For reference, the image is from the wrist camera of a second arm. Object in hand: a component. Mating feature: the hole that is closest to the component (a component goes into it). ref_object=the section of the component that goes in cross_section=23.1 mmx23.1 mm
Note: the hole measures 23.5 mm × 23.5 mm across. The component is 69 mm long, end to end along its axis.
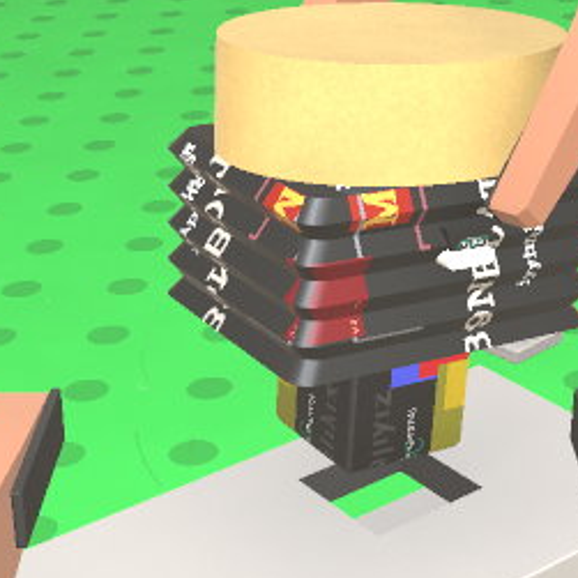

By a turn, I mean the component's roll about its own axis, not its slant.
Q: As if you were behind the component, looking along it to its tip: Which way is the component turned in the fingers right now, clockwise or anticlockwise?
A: Clockwise
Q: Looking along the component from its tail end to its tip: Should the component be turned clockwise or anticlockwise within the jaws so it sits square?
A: Anticlockwise
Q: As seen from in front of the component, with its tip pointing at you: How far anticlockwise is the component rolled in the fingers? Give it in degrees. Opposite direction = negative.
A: 13
